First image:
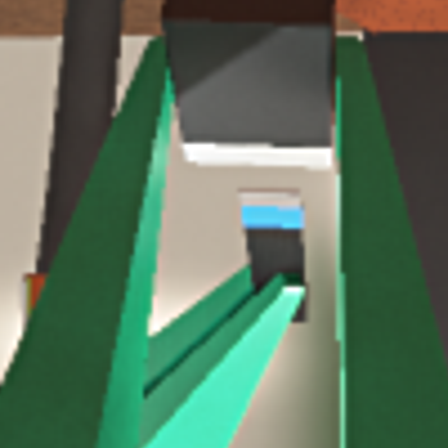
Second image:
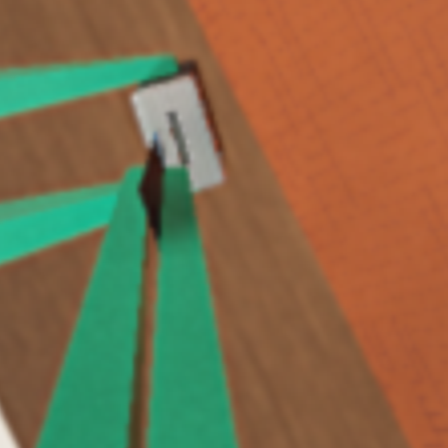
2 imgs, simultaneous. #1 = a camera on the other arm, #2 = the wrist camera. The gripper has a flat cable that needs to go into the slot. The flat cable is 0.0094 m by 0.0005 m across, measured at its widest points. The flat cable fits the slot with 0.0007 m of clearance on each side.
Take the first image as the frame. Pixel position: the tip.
(269,191)
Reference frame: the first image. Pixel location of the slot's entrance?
(261,131)
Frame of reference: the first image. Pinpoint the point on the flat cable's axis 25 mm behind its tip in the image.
(277,271)
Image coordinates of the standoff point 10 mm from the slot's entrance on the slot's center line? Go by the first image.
(265,170)
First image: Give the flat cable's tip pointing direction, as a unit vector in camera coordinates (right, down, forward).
[-0.02, -0.64, -0.77]
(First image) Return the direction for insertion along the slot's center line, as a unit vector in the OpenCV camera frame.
[-0.01, -0.64, -0.77]
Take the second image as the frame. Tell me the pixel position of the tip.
(165,153)
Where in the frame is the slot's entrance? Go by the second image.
(179,139)
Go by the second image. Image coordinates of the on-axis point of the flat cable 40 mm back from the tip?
(151,215)
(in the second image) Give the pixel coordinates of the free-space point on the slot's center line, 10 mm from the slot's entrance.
(177,150)
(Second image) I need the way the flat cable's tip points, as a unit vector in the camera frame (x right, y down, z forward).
[-0.01, -0.22, 0.97]
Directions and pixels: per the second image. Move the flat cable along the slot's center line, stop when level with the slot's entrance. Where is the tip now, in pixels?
(168,138)
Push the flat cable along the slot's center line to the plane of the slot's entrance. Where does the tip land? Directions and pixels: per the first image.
(266,143)
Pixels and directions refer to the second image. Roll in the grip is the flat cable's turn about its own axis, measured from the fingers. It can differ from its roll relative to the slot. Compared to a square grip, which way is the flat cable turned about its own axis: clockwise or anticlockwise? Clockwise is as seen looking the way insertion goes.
Anticlockwise
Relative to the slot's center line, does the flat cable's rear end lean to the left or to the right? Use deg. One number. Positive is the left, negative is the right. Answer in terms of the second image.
0.3
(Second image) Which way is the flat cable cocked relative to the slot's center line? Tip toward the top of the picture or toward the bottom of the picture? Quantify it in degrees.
Down, 0.6°
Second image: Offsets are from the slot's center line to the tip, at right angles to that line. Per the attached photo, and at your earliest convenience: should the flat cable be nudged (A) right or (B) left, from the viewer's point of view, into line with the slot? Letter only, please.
A
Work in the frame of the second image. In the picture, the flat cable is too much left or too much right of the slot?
Too much left
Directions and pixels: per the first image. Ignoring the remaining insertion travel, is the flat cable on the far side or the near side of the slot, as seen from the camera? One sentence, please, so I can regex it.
It is on the near side.
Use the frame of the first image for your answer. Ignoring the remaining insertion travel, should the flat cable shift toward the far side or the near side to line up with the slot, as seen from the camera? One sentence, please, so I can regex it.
It should shift toward the far side.
